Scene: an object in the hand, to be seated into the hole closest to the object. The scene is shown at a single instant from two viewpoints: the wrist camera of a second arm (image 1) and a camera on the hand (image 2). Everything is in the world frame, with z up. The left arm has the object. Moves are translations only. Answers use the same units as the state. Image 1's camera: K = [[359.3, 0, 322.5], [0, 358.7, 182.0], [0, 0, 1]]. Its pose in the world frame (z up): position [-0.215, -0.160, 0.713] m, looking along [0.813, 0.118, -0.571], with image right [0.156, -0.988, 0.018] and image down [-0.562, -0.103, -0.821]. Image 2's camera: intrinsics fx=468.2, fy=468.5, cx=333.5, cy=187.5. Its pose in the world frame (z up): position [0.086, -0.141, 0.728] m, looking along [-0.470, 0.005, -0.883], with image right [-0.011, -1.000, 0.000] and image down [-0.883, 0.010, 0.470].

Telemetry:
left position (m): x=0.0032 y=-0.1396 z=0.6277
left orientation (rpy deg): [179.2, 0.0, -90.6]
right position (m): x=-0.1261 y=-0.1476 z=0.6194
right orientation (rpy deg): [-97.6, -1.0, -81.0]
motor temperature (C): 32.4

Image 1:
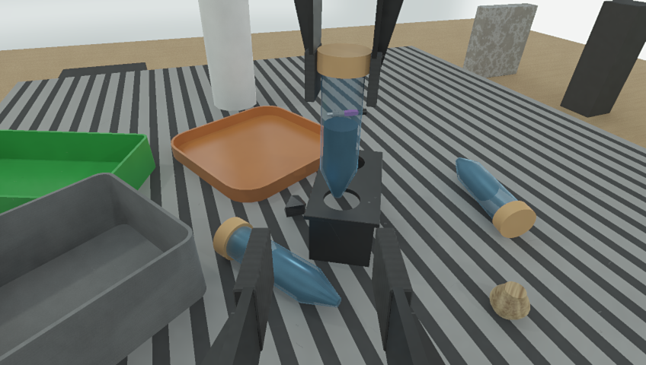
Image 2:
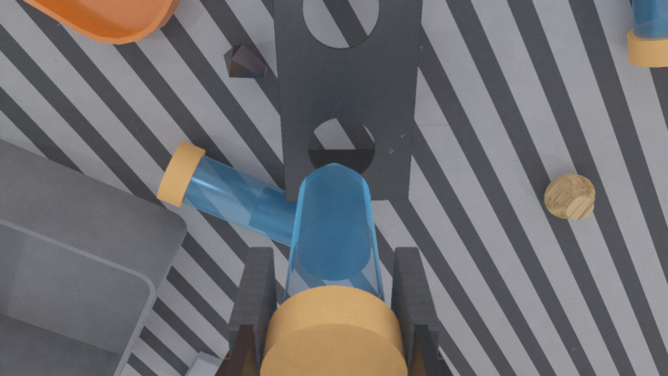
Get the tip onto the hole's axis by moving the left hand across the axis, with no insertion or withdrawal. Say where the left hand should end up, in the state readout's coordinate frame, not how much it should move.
x=0.0093 y=-0.1427 z=0.6277
